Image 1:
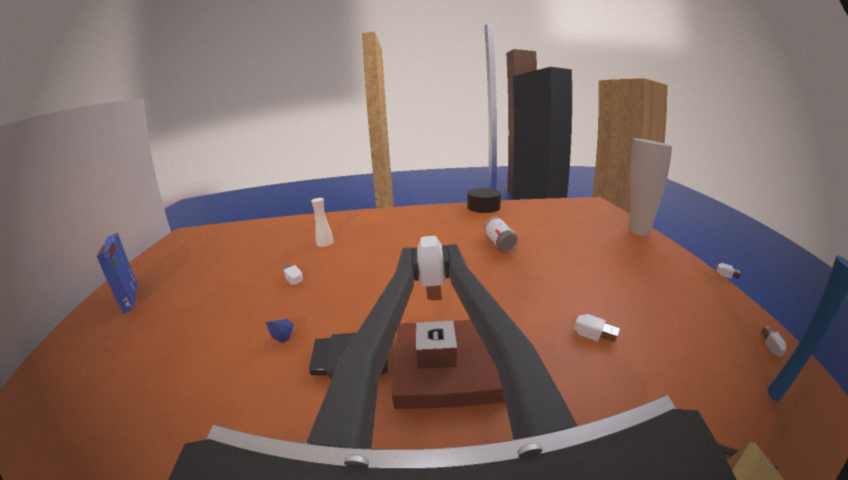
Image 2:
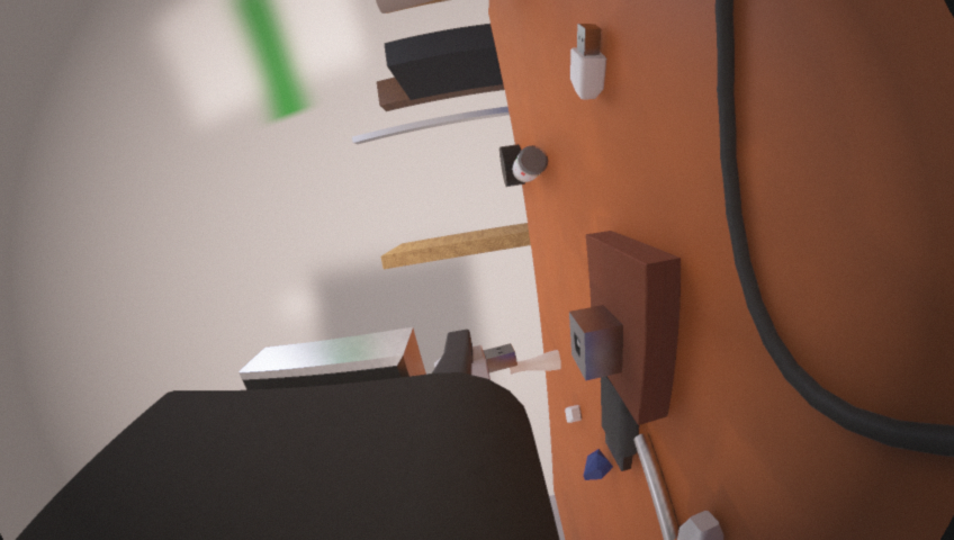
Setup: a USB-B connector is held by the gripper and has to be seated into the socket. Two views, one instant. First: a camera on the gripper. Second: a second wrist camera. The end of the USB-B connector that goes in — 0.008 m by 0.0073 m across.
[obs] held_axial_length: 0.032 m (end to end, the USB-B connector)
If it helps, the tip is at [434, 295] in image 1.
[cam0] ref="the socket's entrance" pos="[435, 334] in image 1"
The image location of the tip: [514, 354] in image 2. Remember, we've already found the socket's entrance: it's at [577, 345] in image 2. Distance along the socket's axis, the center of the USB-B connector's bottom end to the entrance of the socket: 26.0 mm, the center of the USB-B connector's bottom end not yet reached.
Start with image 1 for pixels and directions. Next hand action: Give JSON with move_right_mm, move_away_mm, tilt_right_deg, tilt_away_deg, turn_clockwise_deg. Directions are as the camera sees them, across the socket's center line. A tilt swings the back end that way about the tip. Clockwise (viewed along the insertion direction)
{"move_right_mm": -0.1, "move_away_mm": -1.1, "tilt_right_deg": 3, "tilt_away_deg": 7, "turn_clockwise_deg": 0}
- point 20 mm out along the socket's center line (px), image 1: [434, 306]
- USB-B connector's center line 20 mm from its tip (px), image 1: [431, 263]
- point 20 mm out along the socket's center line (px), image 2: [529, 353]
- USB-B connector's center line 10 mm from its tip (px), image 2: [490, 361]
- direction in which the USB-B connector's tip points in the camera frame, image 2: [0.97, -0.24, 0.06]
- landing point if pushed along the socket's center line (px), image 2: [576, 343]
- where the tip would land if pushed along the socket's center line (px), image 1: [435, 333]

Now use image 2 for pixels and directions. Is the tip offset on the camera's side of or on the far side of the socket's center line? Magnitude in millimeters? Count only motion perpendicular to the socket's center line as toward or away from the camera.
0.9 mm to the far side

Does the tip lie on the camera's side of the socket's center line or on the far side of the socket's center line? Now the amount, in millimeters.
0.9 mm to the far side
